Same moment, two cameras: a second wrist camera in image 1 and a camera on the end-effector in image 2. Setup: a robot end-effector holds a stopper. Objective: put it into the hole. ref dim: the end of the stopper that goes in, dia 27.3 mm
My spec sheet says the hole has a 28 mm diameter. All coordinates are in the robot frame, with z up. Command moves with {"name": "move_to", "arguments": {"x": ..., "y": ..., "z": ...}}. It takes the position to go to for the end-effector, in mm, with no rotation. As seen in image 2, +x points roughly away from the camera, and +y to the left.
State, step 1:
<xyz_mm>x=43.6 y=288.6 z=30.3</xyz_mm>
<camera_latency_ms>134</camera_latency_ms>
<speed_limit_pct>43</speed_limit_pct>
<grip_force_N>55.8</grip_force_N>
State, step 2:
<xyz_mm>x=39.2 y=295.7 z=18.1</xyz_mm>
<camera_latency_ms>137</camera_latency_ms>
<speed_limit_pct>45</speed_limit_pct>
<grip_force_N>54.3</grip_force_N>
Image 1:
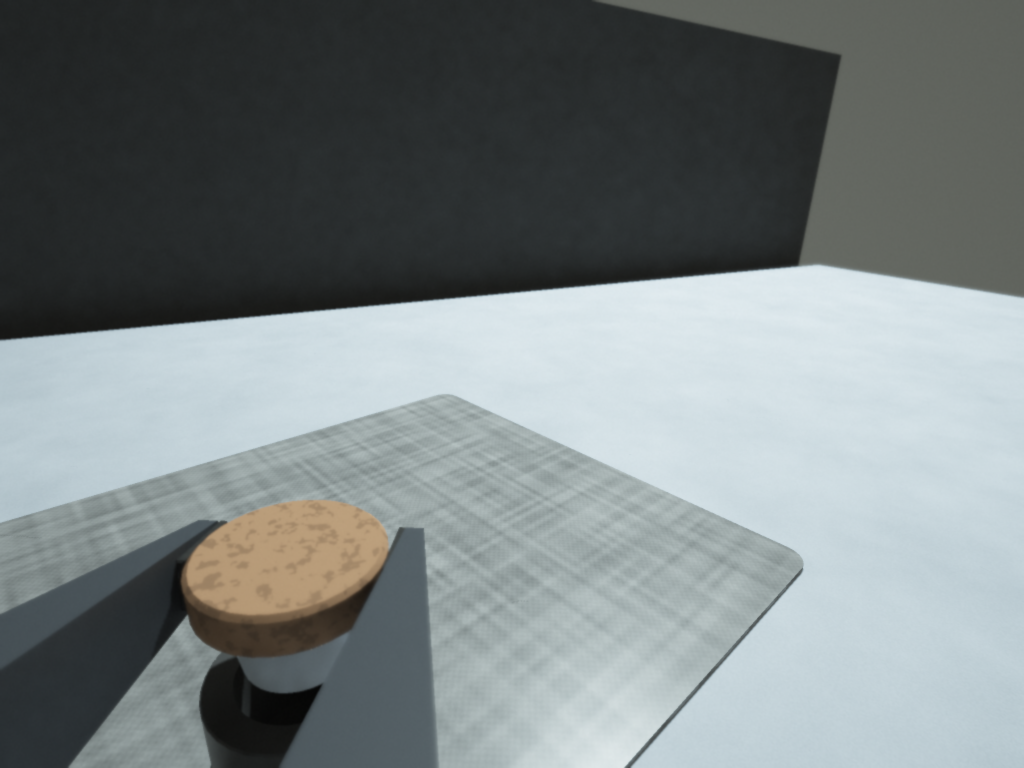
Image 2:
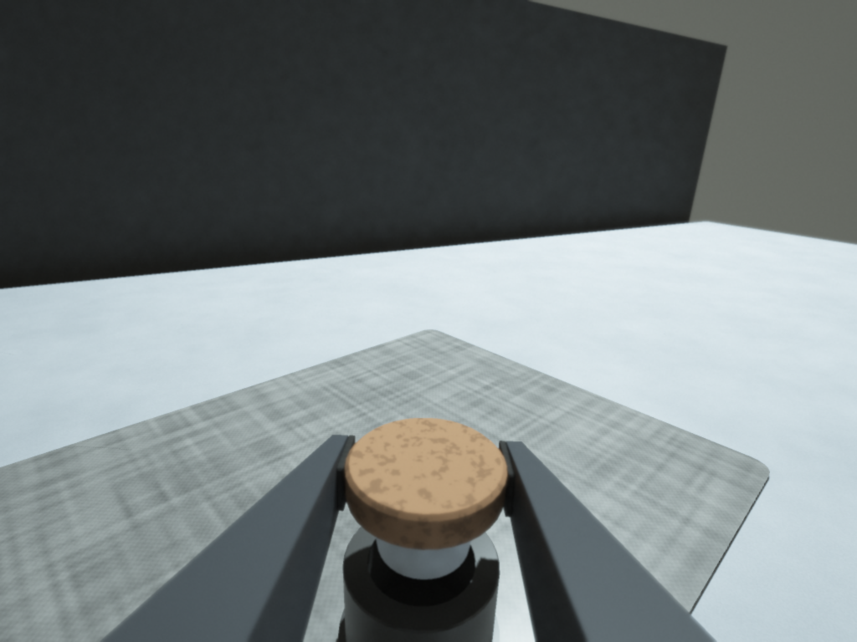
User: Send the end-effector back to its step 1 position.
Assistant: {"name": "move_to", "arguments": {"x": 43.6, "y": 288.6, "z": 30.3}}
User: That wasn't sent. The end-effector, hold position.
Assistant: {"name": "move_to", "arguments": {"x": 39.2, "y": 295.7, "z": 18.1}}
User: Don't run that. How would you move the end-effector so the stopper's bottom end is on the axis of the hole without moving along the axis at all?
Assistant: {"name": "move_to", "arguments": {"x": 39.2, "y": 296.0, "z": 18.1}}
